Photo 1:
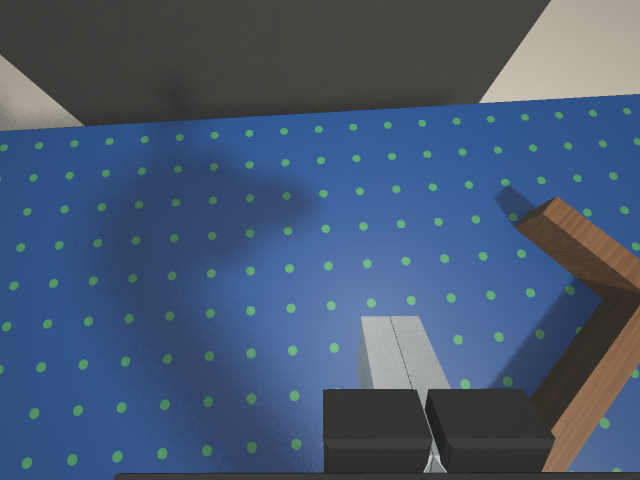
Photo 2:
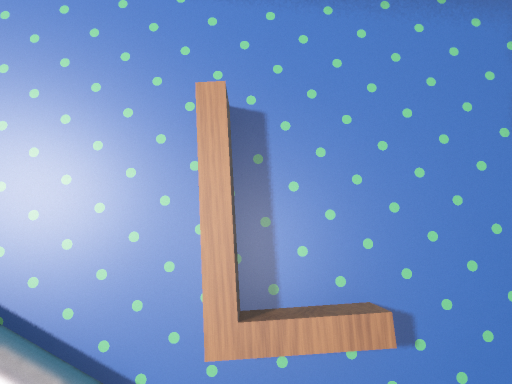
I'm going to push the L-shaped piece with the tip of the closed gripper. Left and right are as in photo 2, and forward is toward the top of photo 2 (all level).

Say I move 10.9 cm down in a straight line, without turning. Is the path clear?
Yes
